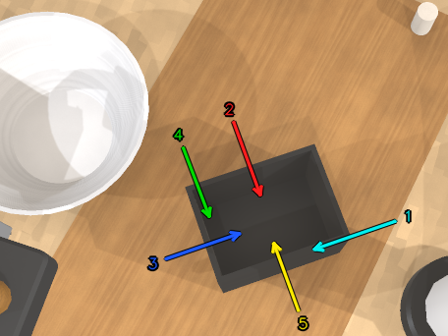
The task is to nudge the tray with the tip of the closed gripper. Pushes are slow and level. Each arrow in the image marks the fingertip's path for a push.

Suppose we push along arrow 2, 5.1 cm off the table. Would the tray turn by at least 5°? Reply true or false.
false
